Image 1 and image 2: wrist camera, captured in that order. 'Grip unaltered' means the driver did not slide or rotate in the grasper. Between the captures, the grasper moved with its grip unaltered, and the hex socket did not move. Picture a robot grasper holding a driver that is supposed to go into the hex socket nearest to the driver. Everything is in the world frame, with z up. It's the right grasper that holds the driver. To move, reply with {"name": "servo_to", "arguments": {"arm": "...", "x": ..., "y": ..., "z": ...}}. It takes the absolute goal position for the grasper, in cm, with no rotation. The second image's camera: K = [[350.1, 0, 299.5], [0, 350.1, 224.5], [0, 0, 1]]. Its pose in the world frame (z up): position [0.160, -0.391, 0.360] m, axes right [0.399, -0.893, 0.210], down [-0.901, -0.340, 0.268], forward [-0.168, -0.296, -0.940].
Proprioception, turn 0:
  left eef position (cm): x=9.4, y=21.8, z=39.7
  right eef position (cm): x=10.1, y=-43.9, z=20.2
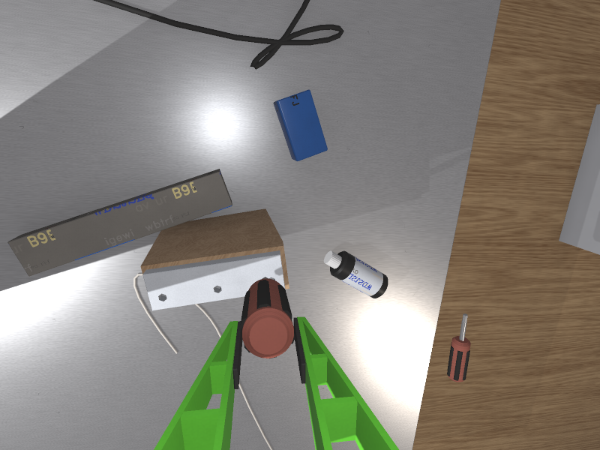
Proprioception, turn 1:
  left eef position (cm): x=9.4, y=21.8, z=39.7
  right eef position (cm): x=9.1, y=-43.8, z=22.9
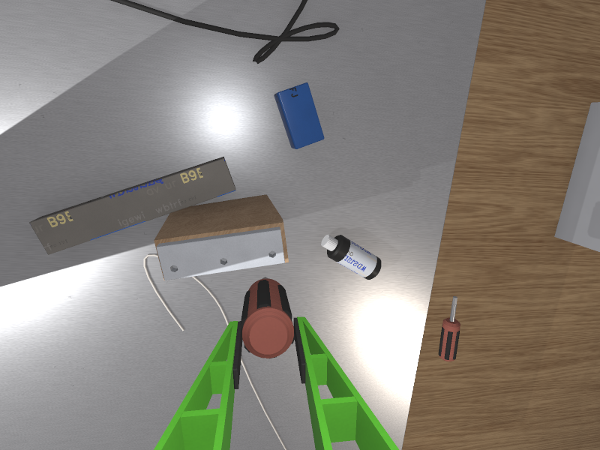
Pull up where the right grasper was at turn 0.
x=10.1, y=-43.9, z=20.2
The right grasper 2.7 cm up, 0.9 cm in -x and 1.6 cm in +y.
{"name": "servo_to", "arguments": {"arm": "right", "x": 8.2, "y": -42.2, "z": 25.6}}
